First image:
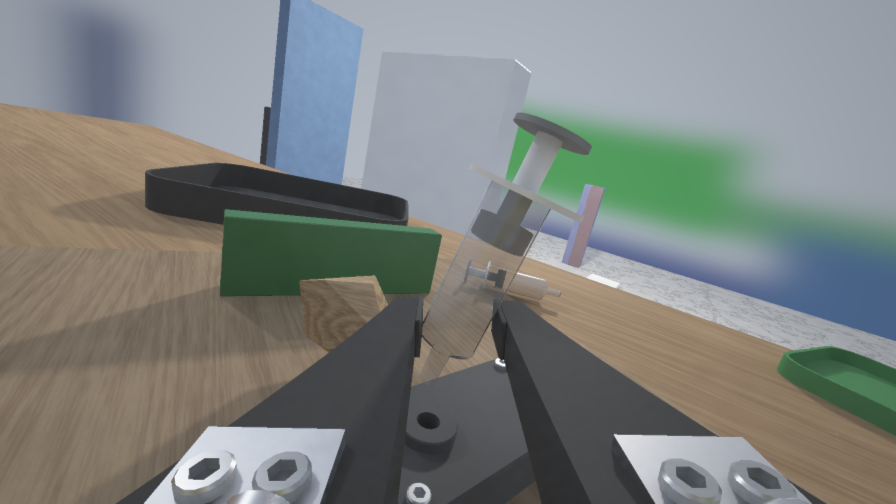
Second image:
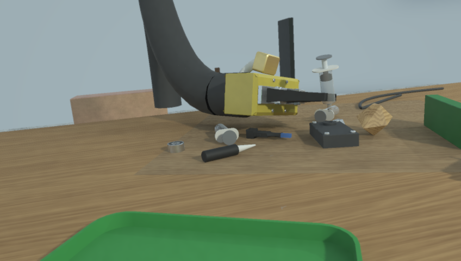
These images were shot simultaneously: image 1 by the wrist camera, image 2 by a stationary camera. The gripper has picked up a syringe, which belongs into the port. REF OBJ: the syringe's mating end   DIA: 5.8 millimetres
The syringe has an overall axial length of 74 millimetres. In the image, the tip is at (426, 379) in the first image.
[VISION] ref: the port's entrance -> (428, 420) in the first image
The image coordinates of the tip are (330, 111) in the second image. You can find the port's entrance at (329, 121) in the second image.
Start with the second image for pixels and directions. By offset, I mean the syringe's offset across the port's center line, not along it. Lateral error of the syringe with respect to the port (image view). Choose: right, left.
Right
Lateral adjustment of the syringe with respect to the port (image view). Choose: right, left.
Left
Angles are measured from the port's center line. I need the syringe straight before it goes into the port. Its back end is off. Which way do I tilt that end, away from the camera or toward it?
Away from the camera.
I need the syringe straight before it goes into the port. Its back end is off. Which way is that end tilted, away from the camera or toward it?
Toward the camera.
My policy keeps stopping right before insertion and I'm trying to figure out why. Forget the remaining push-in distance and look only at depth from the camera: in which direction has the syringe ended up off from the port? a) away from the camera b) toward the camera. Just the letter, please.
a
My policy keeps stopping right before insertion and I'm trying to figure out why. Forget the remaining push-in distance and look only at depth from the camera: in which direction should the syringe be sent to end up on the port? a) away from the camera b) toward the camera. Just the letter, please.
b
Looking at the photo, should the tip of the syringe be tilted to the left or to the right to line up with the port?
To the left.
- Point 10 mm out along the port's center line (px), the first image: (435, 391)
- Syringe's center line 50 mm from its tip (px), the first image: (506, 222)
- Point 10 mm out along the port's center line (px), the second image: (329, 114)
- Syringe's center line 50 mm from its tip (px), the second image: (325, 75)
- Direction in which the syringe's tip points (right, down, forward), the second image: [0.21, 0.90, 0.37]
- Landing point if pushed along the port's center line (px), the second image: (330, 121)
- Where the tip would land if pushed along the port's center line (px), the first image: (417, 419)
